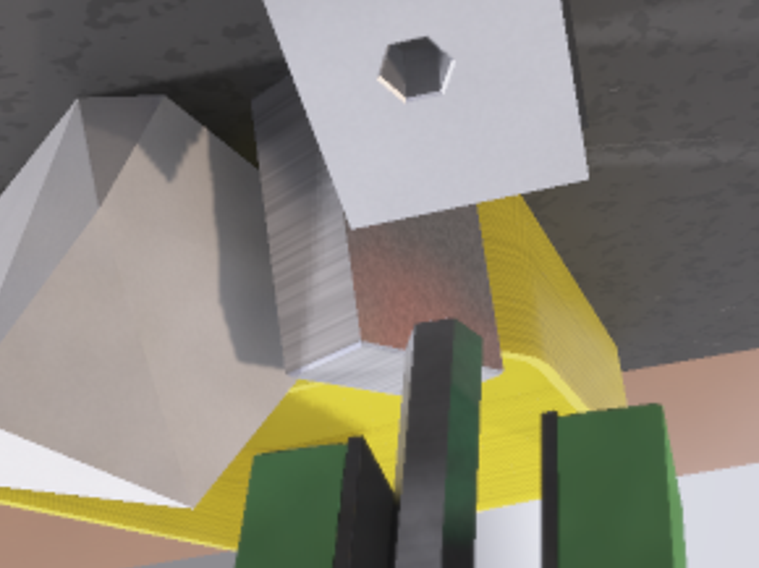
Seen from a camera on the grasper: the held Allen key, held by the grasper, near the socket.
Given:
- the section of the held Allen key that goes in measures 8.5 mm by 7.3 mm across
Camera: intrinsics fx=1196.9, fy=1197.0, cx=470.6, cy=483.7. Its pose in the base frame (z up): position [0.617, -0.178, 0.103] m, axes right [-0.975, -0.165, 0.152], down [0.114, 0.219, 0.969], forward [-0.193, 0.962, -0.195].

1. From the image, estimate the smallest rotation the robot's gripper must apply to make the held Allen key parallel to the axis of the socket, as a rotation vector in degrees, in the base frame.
[2, -5, -3]

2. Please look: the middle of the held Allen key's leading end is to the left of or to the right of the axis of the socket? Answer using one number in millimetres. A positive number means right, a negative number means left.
+0.8

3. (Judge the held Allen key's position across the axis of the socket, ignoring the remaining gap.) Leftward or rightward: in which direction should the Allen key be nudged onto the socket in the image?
Leftward

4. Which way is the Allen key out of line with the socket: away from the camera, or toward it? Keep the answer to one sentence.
It is out of line away from the camera.

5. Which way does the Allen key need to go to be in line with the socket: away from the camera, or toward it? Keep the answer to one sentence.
It needs to go toward the camera.

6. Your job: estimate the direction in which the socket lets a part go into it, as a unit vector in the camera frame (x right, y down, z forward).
[-0.07, -0.81, 0.59]

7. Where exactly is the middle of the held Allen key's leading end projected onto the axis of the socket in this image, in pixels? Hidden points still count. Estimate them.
(434, 306)

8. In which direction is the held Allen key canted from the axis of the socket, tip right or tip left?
right

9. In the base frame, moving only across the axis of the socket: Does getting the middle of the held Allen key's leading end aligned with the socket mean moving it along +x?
yes

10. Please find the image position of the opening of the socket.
(416, 70)

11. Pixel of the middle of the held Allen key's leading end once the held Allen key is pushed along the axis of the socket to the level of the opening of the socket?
(425, 104)

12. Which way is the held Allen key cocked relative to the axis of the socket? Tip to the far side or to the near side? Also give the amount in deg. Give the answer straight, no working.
1 degree to the near side

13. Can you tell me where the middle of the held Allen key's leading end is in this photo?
(444, 340)

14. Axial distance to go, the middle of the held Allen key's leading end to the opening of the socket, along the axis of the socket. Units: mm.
40.1 mm

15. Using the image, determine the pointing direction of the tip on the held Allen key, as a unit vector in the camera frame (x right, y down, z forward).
[0.03, -0.82, 0.57]

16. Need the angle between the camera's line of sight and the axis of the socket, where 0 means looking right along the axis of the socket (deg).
35
